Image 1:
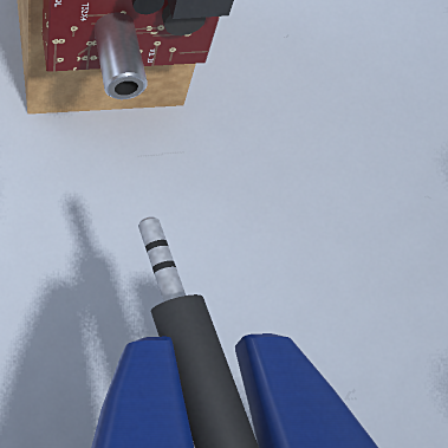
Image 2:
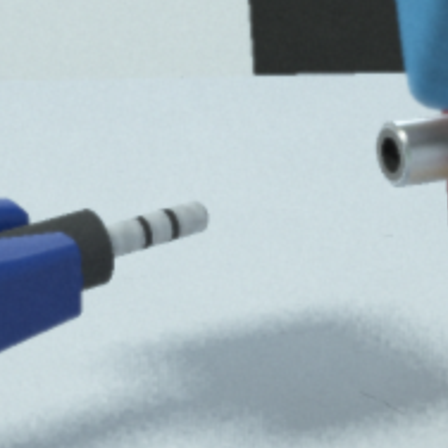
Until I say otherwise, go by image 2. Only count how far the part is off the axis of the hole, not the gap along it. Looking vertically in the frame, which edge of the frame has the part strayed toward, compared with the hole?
The bottom edge

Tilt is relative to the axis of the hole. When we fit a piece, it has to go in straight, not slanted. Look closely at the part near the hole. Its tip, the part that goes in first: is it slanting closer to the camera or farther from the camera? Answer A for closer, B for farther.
B

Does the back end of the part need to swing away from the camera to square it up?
Yes

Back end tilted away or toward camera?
toward

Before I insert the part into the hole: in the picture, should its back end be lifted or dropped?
Lifted

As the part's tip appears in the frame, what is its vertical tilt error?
Tip tilted up
